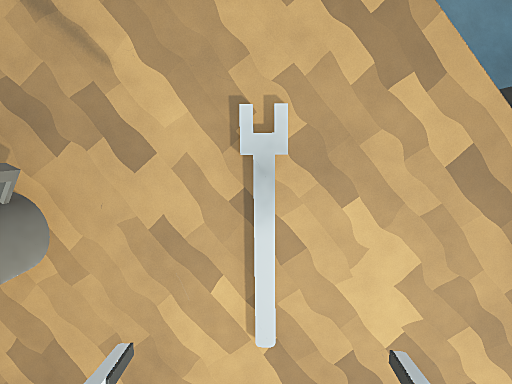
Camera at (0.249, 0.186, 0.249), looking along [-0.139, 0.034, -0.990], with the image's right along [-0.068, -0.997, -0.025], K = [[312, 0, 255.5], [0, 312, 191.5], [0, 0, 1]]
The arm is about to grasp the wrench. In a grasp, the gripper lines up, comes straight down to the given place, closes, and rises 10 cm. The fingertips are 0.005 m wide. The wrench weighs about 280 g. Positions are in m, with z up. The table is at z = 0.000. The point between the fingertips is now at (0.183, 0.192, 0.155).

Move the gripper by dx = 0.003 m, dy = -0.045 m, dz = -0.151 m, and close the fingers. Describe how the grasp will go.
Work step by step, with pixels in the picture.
Open fingertips: (265, 223) and (370, 225)
Their height above the table: 0.004 m
Way in: a finger hits the wrench at (265, 222).
Answer: A finger hits the wrench on the way in.
